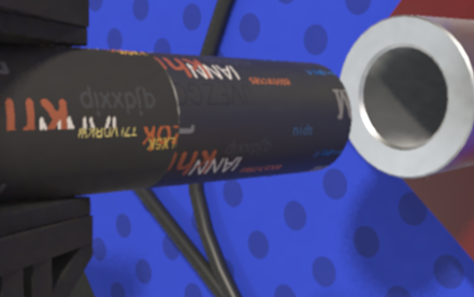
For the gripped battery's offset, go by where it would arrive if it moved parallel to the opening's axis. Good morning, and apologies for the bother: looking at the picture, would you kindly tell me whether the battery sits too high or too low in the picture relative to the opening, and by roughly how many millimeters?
Too low, by 2.2 mm
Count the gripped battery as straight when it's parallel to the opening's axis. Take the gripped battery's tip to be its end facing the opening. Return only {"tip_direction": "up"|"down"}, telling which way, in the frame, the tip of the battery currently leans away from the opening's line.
{"tip_direction": "down"}
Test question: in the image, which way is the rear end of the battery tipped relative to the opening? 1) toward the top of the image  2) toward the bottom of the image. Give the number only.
1
